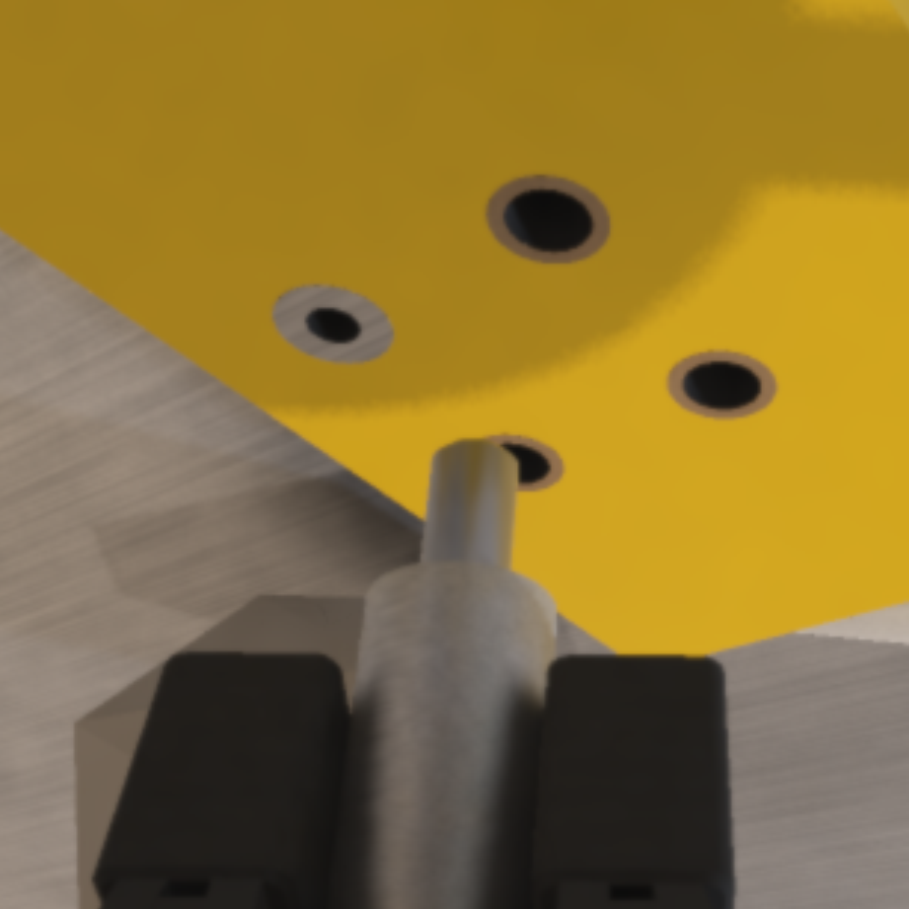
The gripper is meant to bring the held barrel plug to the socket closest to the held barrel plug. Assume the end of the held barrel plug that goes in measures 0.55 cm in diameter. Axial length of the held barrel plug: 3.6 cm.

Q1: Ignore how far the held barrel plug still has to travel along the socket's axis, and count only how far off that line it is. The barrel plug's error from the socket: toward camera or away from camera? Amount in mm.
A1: Away from camera, 3 mm.
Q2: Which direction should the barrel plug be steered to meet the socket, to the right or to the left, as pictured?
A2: It should be steered to the right.
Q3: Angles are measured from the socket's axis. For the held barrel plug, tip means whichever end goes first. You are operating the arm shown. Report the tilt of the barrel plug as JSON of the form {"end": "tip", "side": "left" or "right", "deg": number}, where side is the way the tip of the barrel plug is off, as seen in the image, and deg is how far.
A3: {"end": "tip", "side": "left", "deg": 4}
